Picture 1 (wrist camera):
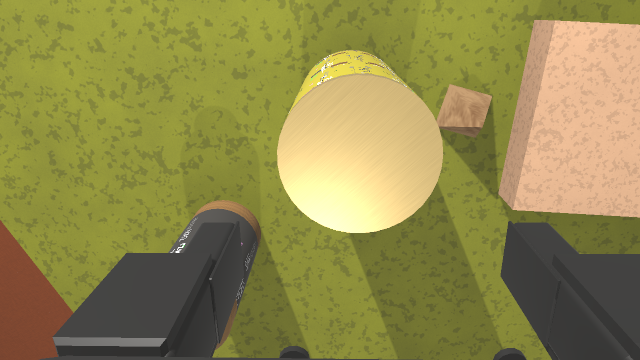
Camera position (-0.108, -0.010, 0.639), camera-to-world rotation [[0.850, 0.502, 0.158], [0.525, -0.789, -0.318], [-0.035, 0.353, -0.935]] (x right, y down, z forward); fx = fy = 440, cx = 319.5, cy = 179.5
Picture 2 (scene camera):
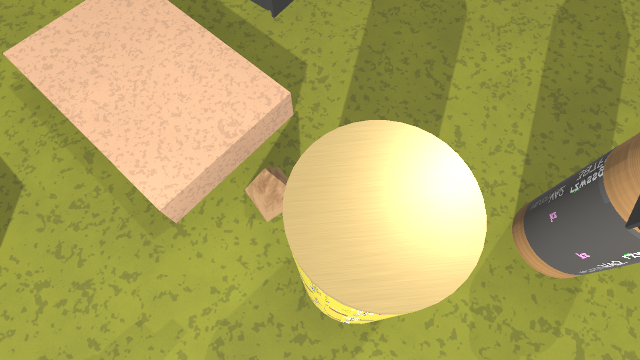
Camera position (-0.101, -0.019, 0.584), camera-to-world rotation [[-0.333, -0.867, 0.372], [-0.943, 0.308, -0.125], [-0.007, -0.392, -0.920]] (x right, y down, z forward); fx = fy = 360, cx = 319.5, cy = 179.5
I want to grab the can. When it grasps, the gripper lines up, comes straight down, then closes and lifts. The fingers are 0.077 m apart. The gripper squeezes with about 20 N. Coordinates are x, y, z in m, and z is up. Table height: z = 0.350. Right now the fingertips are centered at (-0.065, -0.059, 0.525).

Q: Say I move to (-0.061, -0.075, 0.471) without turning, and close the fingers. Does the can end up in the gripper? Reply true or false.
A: false

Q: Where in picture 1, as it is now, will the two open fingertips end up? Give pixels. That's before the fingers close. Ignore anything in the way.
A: (258, 218) and (440, 218)

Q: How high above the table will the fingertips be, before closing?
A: 0.121 m

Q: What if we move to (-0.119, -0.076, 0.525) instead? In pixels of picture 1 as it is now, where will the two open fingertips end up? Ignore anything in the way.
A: (51, 202) and (315, 201)

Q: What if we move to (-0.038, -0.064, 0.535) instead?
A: (309, 321) and (580, 324)
